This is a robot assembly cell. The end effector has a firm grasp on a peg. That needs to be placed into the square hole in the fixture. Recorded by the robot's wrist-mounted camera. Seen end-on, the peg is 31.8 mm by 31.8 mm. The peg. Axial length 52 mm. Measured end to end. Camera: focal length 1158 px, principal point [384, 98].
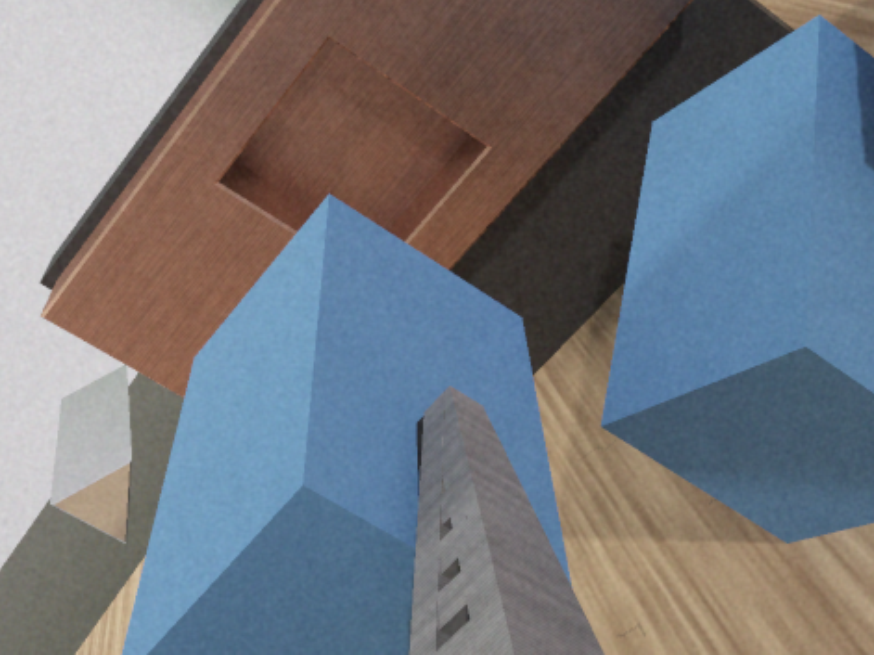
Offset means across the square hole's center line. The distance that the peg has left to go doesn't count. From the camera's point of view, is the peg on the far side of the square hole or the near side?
The far side
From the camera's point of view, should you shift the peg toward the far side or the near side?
The near side
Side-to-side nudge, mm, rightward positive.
-2 mm
